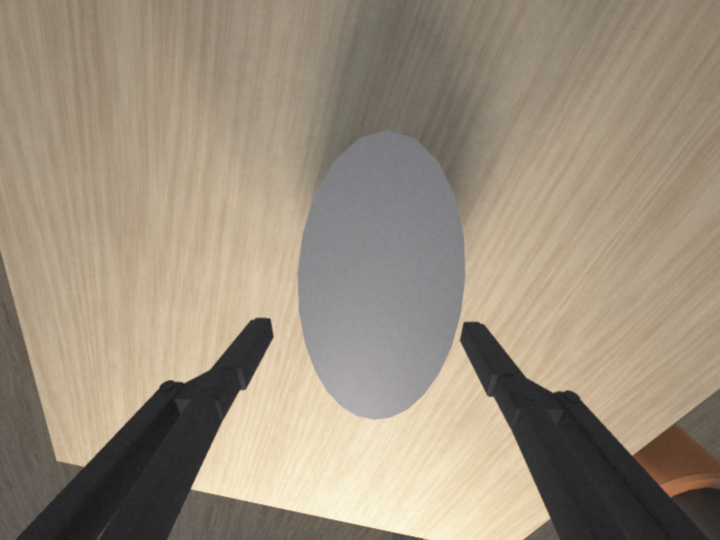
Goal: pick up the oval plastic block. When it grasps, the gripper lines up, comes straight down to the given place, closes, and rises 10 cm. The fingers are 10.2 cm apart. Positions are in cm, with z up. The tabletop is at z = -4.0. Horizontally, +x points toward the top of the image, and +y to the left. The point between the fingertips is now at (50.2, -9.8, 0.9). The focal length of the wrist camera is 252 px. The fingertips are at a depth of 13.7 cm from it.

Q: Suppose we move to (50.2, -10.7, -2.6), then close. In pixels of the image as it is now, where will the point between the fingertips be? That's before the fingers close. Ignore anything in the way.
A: (379, 297)

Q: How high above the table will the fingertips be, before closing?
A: 1.4 cm

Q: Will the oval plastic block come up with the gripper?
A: Yes.

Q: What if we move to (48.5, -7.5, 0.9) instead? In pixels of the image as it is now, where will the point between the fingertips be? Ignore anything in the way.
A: (325, 352)
